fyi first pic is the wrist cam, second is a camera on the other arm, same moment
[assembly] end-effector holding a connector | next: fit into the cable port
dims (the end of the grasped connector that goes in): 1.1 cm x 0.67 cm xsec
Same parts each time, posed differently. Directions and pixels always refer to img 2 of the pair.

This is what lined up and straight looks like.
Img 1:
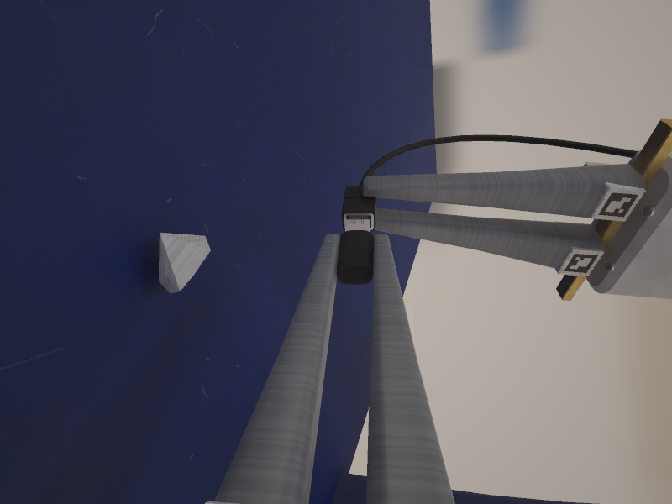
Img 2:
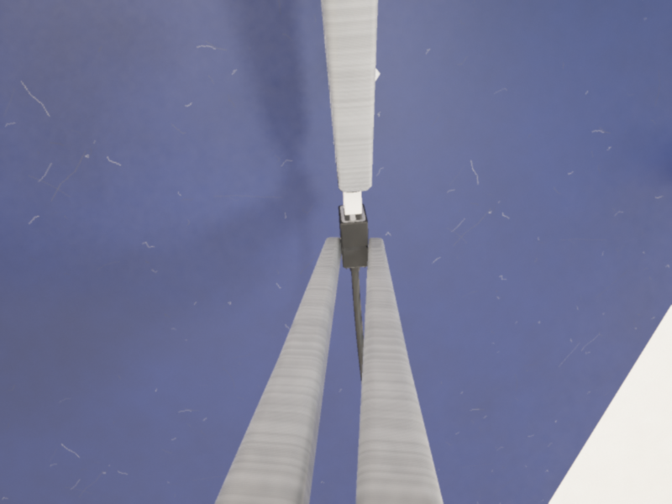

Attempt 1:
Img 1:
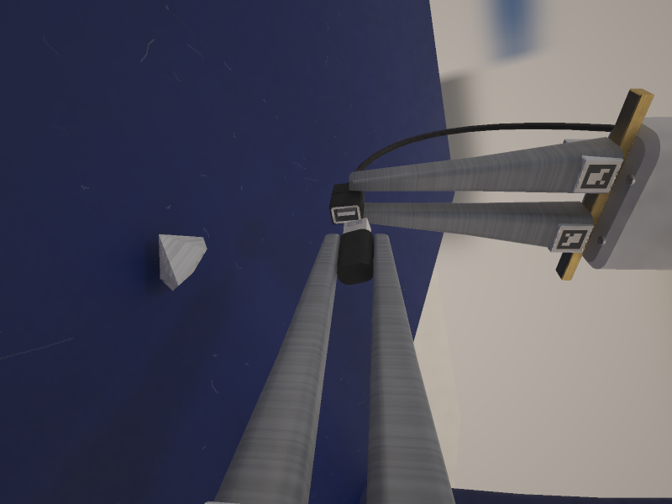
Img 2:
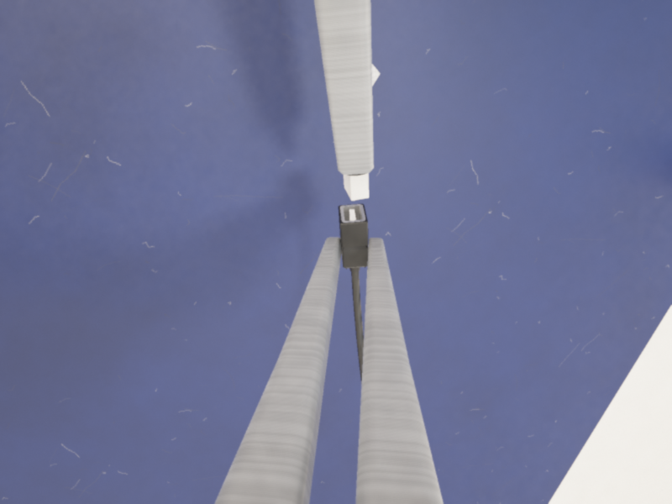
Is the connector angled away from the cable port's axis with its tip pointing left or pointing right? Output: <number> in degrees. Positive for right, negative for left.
+1
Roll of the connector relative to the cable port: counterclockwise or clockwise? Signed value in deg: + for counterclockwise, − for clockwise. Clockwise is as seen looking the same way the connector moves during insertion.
+10
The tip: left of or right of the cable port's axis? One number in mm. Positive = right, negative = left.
+2
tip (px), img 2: (356, 192)
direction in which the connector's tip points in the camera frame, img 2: [0.07, 0.79, 0.61]
